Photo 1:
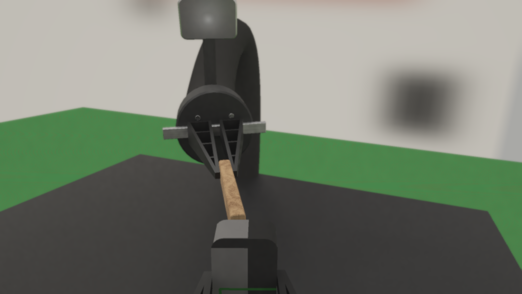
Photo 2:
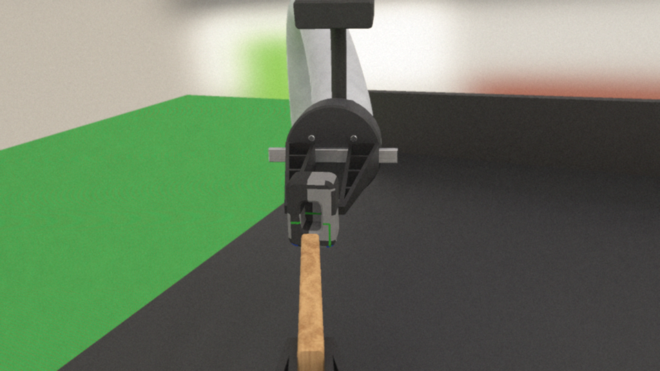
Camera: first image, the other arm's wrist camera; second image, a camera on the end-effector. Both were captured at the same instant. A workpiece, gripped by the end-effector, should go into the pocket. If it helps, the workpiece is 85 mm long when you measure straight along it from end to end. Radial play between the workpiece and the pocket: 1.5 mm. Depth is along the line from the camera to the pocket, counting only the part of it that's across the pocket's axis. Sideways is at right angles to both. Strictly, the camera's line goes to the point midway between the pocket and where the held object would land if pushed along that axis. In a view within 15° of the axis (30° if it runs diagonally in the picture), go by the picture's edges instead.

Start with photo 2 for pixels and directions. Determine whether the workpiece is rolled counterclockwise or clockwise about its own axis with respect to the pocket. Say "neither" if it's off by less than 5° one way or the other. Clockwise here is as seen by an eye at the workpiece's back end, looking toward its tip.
neither
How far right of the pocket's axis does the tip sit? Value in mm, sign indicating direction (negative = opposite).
5.7
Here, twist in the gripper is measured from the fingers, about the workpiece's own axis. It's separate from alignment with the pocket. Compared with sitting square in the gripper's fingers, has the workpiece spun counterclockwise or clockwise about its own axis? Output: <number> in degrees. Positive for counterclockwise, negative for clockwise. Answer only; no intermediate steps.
0
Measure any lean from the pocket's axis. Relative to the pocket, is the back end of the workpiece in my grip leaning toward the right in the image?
Yes
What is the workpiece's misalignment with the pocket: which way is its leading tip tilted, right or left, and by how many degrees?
Left, 9 degrees
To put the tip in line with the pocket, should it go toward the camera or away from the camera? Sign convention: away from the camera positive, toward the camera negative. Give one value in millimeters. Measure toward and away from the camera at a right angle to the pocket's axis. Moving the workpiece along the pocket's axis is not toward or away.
-0.2
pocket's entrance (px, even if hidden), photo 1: (246, 257)
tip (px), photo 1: (238, 226)
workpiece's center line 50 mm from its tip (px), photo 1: (229, 187)
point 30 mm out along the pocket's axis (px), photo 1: (247, 223)
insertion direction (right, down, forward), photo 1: [0.01, 0.33, -0.94]
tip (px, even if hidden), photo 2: (310, 246)
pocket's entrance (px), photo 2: (310, 217)
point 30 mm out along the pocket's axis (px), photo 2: (300, 241)
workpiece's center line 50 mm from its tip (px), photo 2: (310, 305)
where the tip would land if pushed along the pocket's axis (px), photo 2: (319, 221)
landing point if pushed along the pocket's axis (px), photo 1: (234, 261)
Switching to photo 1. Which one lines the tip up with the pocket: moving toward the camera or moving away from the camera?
toward
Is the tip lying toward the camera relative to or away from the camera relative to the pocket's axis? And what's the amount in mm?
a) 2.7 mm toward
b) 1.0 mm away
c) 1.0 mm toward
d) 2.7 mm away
d
